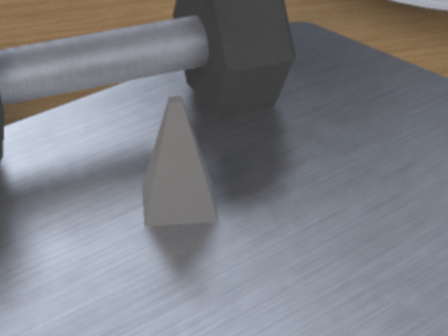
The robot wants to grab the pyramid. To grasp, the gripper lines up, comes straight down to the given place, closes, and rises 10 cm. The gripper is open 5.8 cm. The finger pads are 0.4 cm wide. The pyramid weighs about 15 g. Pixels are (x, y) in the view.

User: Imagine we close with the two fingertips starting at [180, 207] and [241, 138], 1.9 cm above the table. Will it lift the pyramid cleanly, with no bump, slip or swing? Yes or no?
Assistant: No
